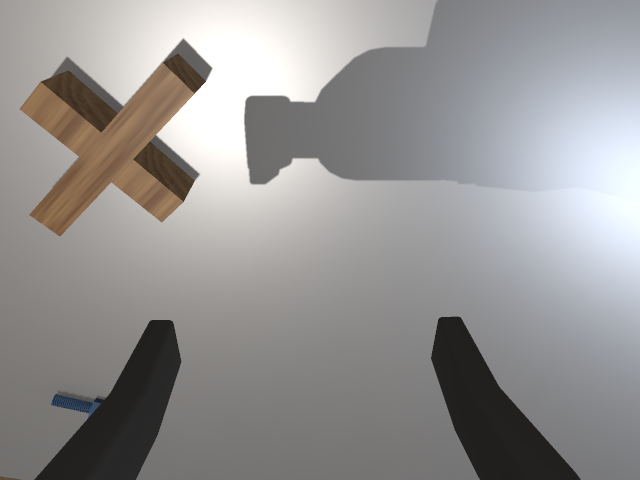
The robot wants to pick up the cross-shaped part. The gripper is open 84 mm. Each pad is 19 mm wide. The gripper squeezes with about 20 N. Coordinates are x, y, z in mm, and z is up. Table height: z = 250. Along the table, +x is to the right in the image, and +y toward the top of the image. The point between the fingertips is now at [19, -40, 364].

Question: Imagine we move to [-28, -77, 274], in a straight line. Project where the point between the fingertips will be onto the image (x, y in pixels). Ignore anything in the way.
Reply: [219, 276]

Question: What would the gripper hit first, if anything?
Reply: Nothing

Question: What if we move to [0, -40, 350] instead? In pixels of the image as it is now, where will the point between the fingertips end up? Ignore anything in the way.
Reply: [252, 312]

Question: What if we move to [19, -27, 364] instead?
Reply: [306, 311]

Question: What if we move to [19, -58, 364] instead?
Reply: [307, 380]

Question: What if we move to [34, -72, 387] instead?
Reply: [357, 465]
